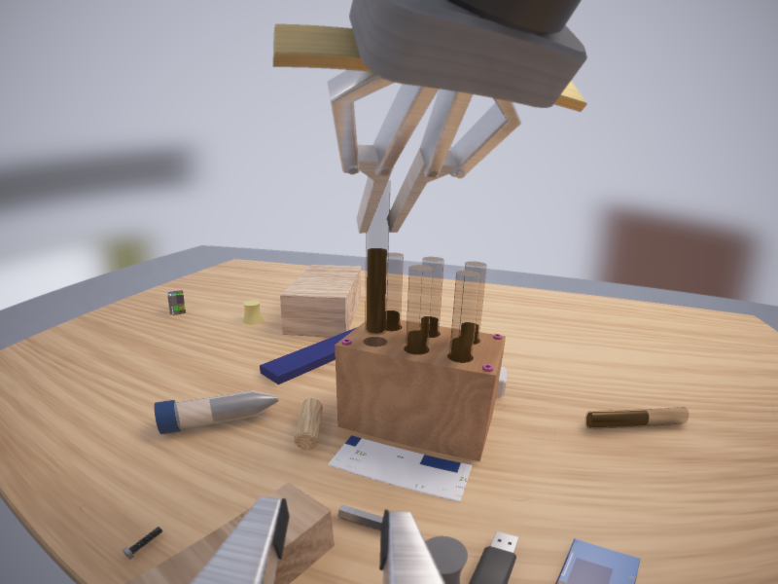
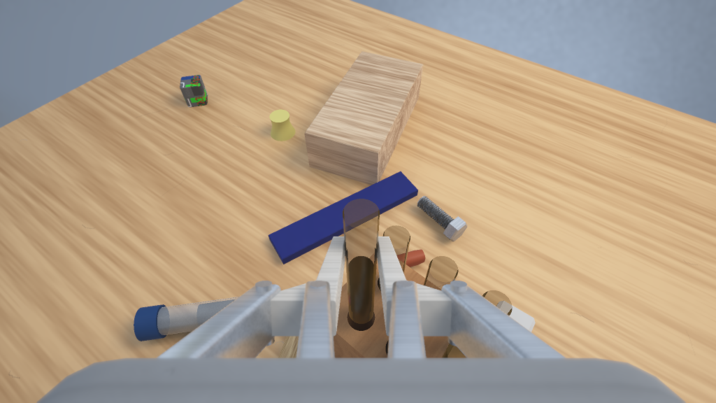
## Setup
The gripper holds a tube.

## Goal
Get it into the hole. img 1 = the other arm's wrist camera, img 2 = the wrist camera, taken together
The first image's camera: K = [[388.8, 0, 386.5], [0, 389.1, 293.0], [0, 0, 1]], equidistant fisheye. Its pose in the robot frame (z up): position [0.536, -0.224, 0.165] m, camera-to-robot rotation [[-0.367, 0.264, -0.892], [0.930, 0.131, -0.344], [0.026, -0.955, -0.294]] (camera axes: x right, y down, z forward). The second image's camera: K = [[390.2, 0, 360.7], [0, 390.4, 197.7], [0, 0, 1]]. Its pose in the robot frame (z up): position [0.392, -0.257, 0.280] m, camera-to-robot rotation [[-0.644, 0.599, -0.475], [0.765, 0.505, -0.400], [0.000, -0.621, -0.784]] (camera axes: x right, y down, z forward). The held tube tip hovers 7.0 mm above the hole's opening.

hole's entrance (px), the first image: (375, 341)
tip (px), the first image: (375, 331)
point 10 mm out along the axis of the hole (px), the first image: (375, 327)
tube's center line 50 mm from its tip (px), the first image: (377, 253)
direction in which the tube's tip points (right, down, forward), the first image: [-0.03, 0.96, 0.29]
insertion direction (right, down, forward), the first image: [-0.03, 0.96, 0.29]
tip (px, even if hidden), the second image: (361, 312)
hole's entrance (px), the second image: (361, 317)
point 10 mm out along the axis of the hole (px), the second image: (361, 310)
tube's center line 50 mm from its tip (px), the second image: (361, 269)
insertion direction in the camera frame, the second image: [0.00, 0.62, 0.78]
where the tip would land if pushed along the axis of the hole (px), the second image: (361, 317)
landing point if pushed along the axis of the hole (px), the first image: (375, 341)
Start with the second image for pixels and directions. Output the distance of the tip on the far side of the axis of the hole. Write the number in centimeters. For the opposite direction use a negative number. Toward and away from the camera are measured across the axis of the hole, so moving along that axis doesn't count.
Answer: 0.00
